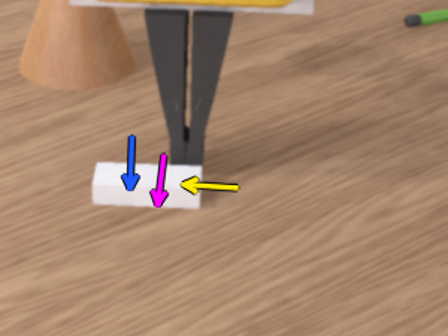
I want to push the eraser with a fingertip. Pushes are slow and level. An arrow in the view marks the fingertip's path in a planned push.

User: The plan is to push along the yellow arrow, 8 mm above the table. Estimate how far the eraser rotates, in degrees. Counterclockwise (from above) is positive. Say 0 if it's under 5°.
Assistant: 0
